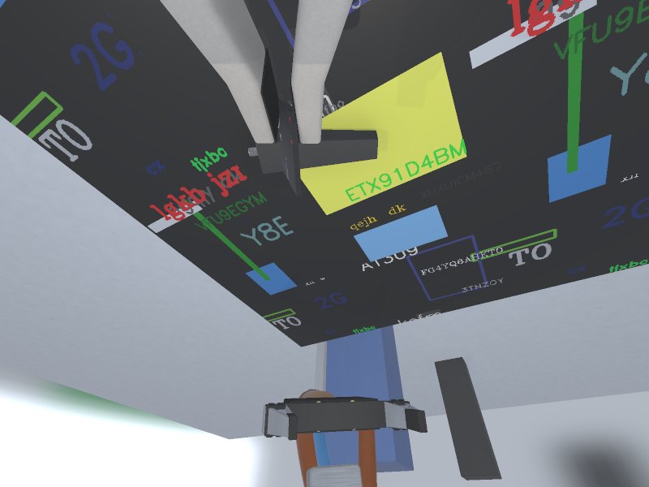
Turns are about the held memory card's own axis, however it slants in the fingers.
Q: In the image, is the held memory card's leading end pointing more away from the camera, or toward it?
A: Away
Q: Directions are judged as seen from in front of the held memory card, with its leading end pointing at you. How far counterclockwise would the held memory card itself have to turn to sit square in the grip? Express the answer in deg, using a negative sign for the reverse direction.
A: 21
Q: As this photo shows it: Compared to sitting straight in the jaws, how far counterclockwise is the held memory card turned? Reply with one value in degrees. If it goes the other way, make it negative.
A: 21
